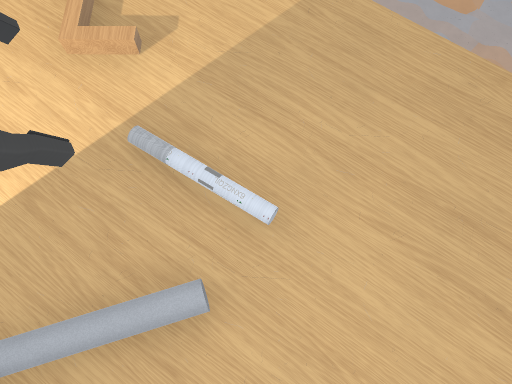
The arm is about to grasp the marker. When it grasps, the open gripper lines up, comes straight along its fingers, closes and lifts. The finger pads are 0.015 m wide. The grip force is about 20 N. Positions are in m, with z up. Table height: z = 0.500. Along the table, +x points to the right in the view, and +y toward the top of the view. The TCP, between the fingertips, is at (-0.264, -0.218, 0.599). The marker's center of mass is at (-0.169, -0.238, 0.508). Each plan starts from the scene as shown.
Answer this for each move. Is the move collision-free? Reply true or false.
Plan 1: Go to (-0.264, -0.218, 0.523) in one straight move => true
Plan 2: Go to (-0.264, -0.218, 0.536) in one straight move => true
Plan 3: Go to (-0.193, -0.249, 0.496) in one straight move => false
